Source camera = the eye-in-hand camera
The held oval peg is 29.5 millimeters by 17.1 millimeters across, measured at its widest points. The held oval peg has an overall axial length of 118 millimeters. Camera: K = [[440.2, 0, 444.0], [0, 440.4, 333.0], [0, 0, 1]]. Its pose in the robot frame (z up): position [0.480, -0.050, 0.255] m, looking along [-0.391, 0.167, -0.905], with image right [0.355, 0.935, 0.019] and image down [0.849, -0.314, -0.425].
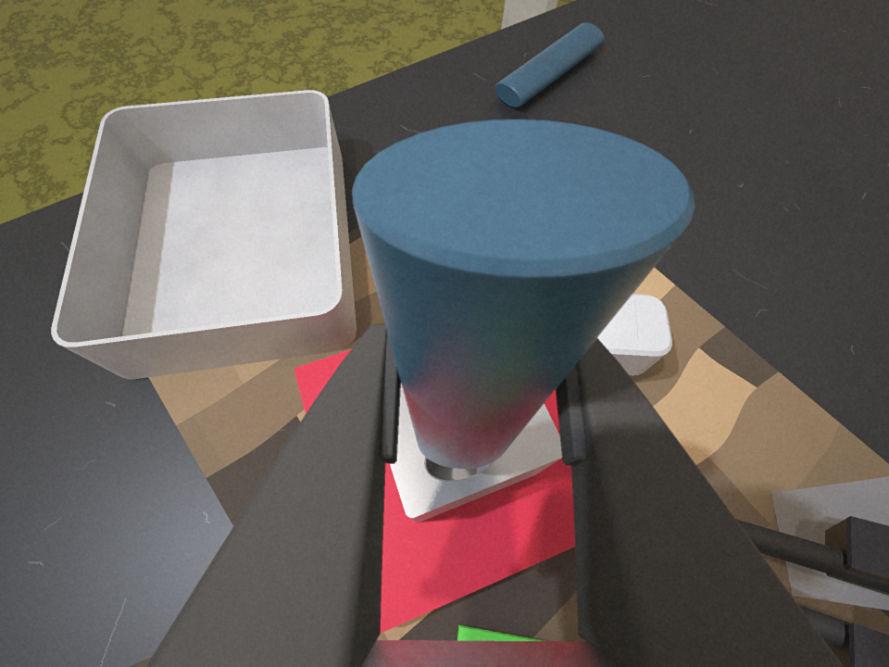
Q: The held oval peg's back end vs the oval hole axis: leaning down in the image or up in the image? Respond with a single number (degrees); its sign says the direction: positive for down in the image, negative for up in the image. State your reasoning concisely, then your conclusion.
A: Tip at [462, 442]
50 mm back along its center line: [472, 401]
If it were straight, that would be at [474, 397]
The difference has a component of 3.7 px down in the image
At about 4.3 px/mm, that's 3.7 / 4.3 = 0.9 mm
Its back end leans asin(0.9 / 50) = 1° that way, so its tip points up in the image
Final answer: 1
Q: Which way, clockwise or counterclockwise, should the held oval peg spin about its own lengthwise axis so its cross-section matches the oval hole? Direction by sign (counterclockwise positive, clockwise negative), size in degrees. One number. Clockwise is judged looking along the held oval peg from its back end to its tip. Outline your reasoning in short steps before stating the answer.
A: Across its tip, its midline runs from [421, 441] to [503, 442]
Matched to the oval hole, that would run from [423, 457] to [500, 427]
So it's rolled about 21° clockwise
Final answer: 21
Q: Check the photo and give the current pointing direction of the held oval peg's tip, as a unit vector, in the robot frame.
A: [-0.01, 0.02, -1.00]
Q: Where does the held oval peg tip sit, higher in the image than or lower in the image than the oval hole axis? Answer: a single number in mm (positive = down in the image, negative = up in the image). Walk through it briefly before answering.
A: Tip at [462, 442], oval hole at [463, 453]
Gap along the axis ≈ 26.4 mm
Pushed straight in, it lands at [458, 456]
Its miss has a component of 2.4 px down in the image
Scale that way ≈ 2.67 px/mm
Offset = 2.4 / 2.67 = 0.9 mm
Final answer: 0.9
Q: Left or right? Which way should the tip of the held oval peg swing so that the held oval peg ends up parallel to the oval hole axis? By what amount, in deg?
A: Left, 1 deg
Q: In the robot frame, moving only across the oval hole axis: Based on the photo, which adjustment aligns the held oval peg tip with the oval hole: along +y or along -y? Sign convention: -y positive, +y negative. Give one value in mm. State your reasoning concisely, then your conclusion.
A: Move right ≈ 1.7 mm, along [0.35, 0.93, 0.00]
Move down in the image ≈ -0.9 mm, along [0.93, -0.35, 0.00]
y: 1.7 × 0.93 + -0.9 × -0.35 = 1.9 mm
Final answer: -1.9
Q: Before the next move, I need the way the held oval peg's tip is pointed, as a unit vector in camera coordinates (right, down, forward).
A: [-0.01, 0.41, 0.91]
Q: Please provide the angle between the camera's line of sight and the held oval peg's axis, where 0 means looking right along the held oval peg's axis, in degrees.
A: 11 deg
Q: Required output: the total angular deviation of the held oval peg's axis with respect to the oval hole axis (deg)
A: 1 deg
